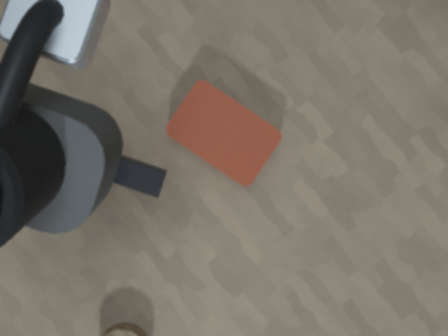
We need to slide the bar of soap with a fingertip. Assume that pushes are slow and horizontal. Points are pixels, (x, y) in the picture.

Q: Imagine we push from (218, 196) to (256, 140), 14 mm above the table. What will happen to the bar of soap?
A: It slides, and turns counterclockwise by about 40° (seen from above).
